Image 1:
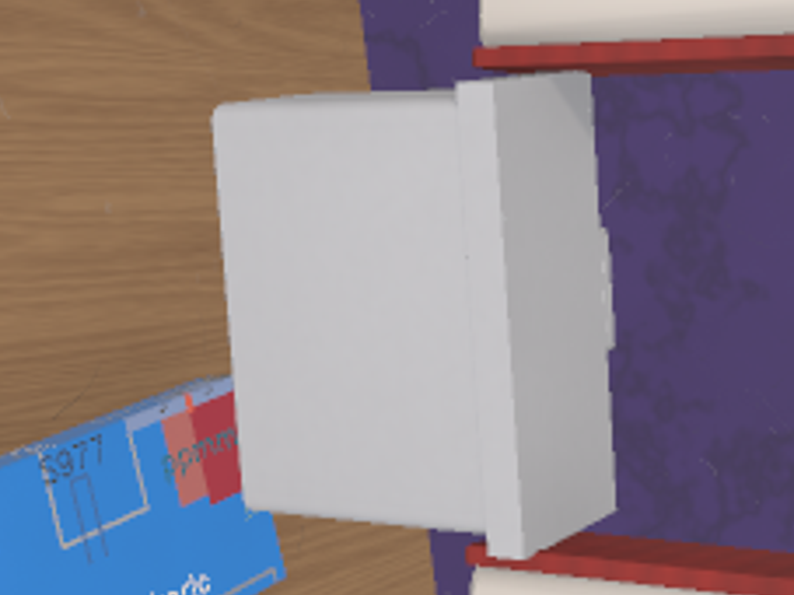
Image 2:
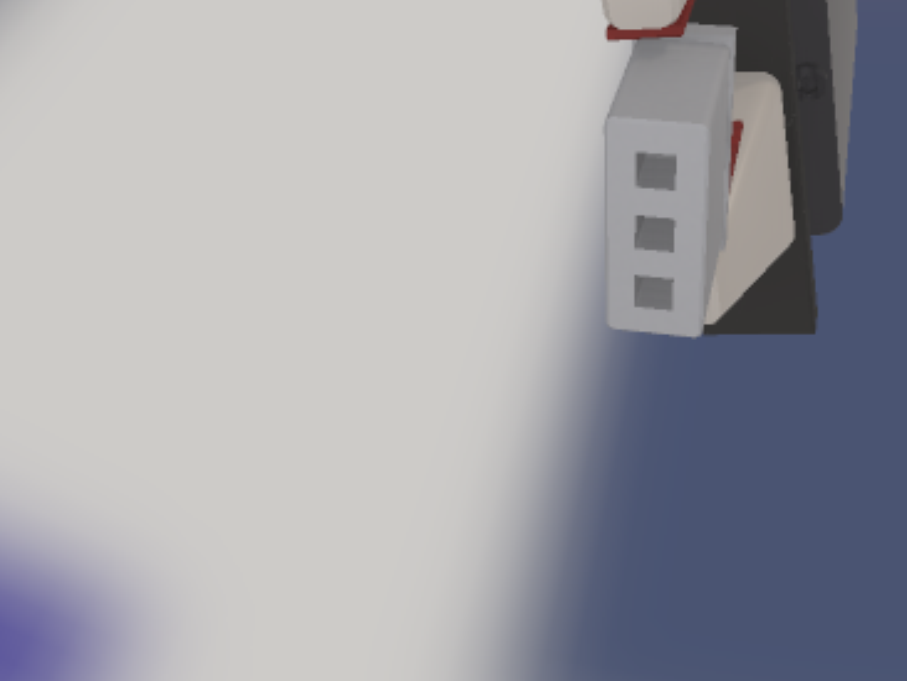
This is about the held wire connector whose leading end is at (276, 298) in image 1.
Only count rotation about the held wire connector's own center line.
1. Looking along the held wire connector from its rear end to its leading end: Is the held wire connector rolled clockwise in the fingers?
No

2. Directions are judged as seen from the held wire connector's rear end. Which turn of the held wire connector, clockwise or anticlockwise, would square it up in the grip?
Clockwise

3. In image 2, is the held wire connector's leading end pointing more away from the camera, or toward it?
Toward
